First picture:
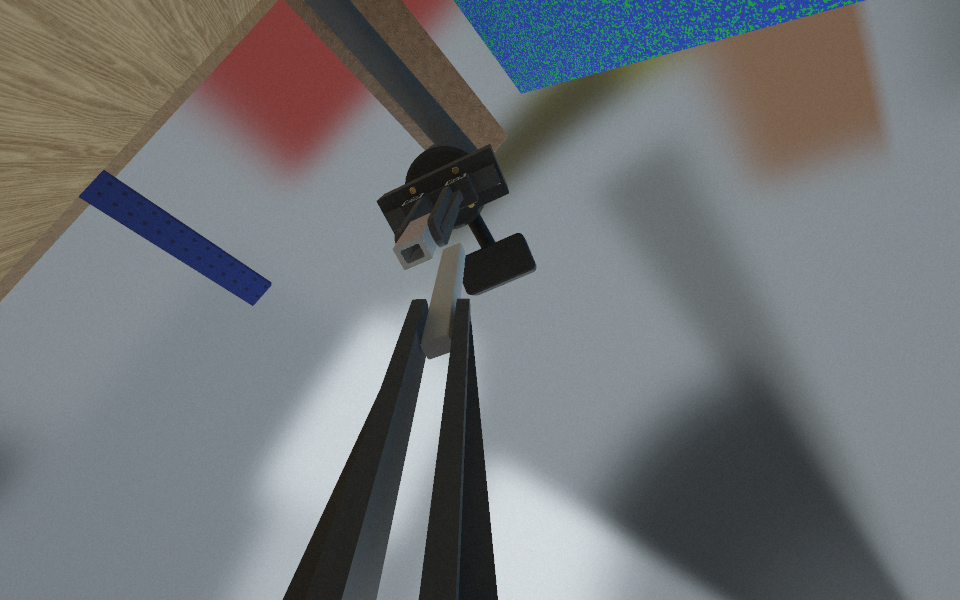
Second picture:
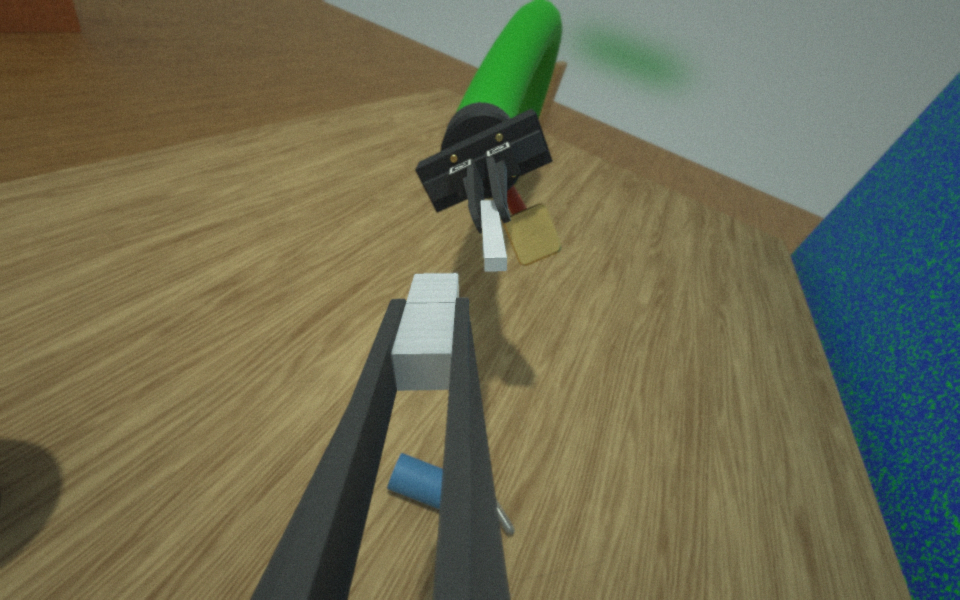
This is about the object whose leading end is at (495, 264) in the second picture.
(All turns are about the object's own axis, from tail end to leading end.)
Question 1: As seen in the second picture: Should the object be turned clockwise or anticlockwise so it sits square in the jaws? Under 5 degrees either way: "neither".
anticlockwise

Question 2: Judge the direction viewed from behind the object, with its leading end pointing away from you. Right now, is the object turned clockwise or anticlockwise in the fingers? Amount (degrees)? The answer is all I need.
anticlockwise, 22 degrees

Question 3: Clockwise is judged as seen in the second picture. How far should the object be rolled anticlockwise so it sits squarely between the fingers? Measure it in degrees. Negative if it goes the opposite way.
22

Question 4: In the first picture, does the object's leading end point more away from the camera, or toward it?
away
